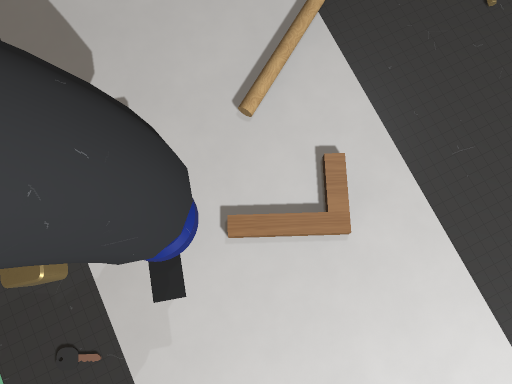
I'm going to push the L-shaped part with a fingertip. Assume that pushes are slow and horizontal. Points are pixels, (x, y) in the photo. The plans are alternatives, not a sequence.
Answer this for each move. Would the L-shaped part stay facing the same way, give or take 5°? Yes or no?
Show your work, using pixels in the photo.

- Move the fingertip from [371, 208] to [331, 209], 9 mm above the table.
Center of mass: [304, 210]
The line of the push goes through the center of mass.
That leaves almost no lever to turn it.
Answer: Yes

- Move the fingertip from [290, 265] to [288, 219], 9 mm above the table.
Center of mass: [304, 210]
Looking along the push, its line passes 16 mm left of the center of mass.
Pushing on the left turns it clockwise.
Answer: No

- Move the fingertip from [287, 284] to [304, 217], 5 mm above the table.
Center of mass: [304, 210]
Looking along the push, its line passes 2 mm right of the center of mass.
That leaves almost no lever to turn it.
Answer: Yes

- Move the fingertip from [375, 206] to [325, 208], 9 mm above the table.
Center of mass: [304, 210]
Looking along the push, its line passes 1 mm right of the center of mass.
That leaves almost no lever to turn it.
Answer: Yes

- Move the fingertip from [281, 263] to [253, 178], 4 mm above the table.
Center of mass: [304, 210]
Looking along the push, its line passes 36 mm left of the center of mass.
Pushing on the left turns it clockwise.
Answer: No

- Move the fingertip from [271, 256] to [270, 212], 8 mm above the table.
Center of mass: [304, 210]
Looking along the push, its line passes 33 mm left of the center of mass.
Pushing on the left turns it clockwise.
Answer: No
